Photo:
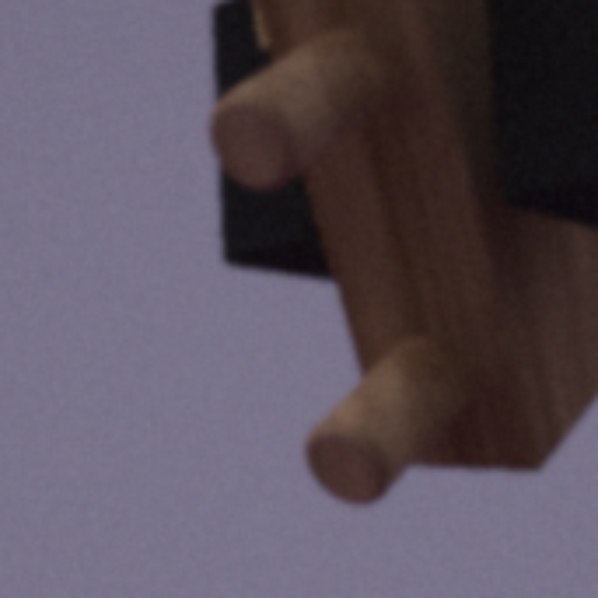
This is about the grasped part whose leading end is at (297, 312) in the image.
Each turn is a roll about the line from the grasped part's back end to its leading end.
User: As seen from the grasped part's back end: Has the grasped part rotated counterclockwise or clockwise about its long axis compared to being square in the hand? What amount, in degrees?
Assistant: Counterclockwise, 9°
